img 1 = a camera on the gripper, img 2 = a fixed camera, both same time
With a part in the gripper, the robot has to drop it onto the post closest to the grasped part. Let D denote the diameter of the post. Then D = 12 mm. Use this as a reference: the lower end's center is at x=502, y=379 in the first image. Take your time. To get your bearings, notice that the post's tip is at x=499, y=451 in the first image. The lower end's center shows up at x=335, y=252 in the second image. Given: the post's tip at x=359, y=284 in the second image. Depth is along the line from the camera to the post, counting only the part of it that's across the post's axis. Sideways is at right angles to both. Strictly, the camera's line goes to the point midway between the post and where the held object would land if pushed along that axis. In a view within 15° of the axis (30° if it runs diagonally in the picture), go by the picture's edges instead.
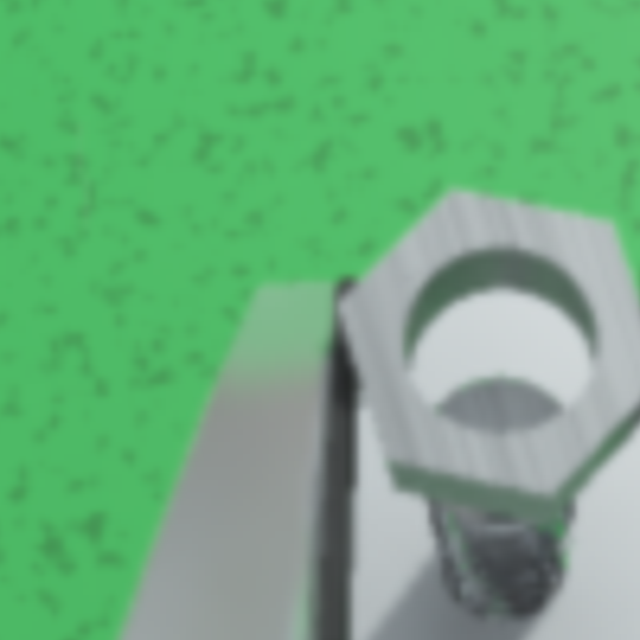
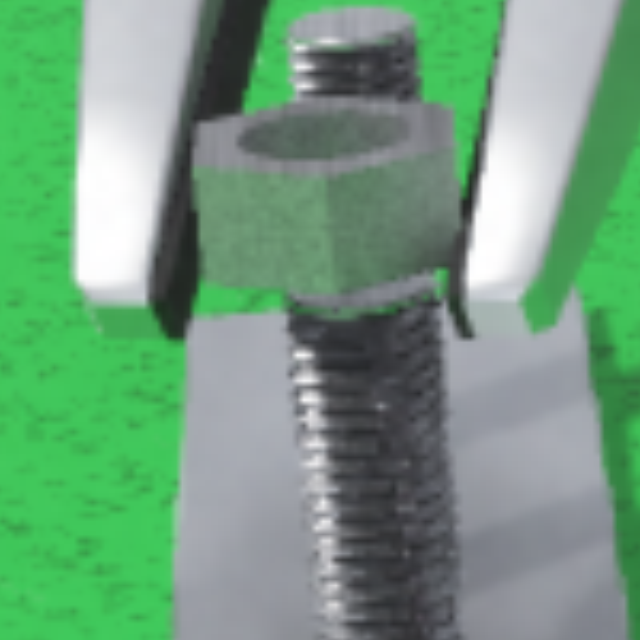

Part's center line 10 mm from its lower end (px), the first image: x=500, y=339
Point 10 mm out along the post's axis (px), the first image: x=497, y=417
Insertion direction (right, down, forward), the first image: [0.01, 0.29, 0.96]
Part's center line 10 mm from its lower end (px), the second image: x=325, y=137
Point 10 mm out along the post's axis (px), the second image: x=349, y=170
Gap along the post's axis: 4.3 mm
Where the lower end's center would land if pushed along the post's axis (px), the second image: x=340, y=301
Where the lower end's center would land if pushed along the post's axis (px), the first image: x=502, y=394

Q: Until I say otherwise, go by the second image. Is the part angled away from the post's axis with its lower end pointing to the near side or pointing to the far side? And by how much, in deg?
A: 0°

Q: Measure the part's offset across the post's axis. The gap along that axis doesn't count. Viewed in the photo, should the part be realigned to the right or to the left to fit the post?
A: Right

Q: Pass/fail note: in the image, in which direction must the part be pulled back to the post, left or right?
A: Right

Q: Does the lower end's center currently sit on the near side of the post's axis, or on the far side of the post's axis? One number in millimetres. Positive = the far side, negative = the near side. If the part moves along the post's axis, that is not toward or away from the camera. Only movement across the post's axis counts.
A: -3.9

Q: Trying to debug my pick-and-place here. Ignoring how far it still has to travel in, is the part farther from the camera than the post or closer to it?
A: Closer
